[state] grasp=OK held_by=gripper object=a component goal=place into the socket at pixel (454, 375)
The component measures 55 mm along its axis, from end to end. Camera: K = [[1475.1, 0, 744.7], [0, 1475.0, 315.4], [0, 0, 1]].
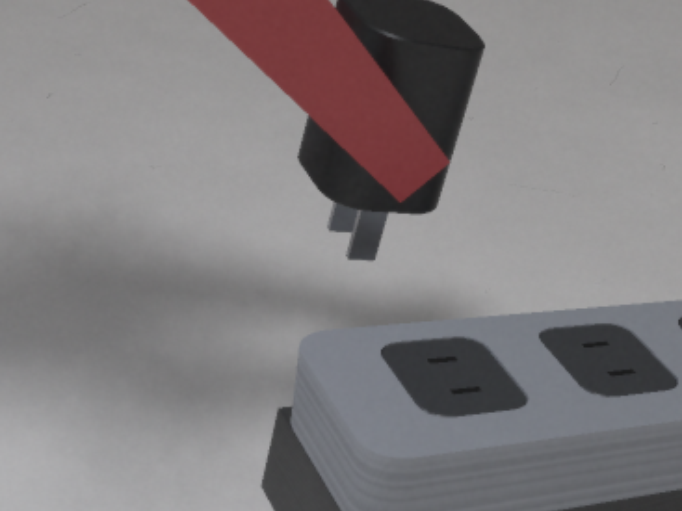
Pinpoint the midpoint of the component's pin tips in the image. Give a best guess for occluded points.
(350, 245)
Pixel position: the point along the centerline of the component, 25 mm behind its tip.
(377, 145)
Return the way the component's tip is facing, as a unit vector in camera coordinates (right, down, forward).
[-0.35, 0.85, 0.40]
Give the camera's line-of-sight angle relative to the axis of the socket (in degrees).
60
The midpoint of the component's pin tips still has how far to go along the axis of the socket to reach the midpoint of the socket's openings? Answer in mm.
12.4 mm
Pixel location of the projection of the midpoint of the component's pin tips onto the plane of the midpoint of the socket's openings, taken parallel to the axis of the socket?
(344, 293)
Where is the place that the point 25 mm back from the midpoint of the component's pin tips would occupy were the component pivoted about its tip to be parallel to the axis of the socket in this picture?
(362, 142)
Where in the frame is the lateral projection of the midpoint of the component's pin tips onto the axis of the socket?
(462, 324)
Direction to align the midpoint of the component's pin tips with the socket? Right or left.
Right
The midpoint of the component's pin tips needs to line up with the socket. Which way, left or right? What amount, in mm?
25.9 mm right
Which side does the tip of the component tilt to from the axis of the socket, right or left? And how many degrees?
7° left
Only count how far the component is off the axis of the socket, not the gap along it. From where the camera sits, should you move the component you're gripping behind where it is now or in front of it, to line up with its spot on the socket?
In front
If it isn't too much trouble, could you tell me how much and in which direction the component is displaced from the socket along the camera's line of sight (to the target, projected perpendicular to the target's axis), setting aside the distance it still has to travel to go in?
30.0 mm away from the camera
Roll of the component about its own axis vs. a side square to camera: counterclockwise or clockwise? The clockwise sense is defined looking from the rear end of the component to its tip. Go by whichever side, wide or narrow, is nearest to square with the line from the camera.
Counterclockwise
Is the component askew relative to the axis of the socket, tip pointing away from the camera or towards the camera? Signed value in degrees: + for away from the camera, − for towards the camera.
0
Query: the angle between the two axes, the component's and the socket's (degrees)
7
